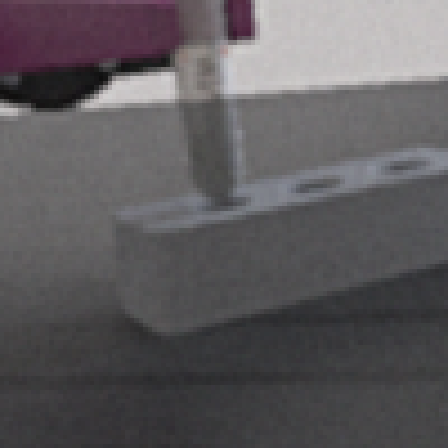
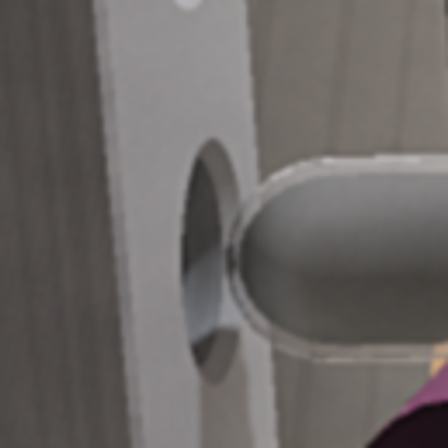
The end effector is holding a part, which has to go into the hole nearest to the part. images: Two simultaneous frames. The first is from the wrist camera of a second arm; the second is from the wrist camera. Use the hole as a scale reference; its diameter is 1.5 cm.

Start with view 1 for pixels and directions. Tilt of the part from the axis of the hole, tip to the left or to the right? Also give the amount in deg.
0.3 degrees left

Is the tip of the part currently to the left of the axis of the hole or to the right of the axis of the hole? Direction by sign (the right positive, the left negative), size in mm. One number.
0.0
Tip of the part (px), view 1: (218,200)
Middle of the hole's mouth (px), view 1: (218,205)
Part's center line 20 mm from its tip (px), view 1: (209,123)
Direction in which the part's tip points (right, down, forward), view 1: [0.11, 0.99, 0.07]
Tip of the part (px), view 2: (230,261)
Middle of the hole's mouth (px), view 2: (214,262)
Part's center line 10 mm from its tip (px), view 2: (373,258)
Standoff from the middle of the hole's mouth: 1.1 mm
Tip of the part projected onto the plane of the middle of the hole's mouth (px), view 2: (214,262)
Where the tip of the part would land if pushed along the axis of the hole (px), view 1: (218,205)

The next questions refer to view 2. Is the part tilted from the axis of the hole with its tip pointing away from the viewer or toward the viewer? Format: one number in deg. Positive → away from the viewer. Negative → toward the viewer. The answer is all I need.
-0.3
